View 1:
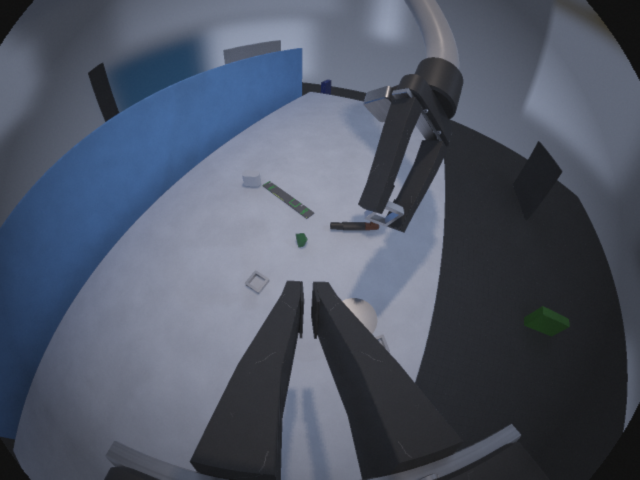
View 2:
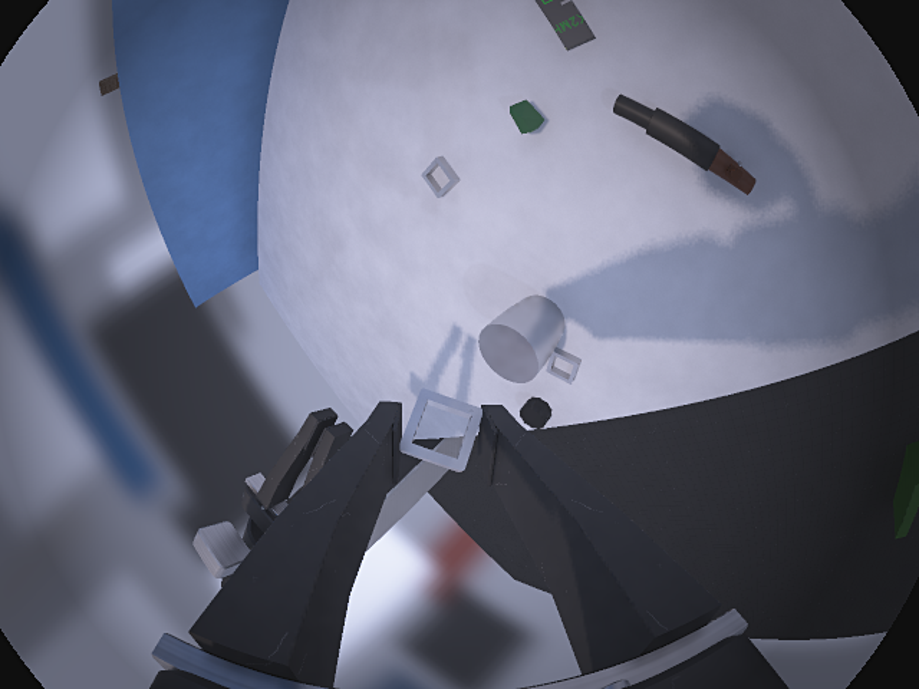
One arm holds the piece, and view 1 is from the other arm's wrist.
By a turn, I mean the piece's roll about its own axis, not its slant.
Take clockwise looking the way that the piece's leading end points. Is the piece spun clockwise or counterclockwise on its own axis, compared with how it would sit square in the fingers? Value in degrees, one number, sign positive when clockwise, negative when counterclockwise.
18
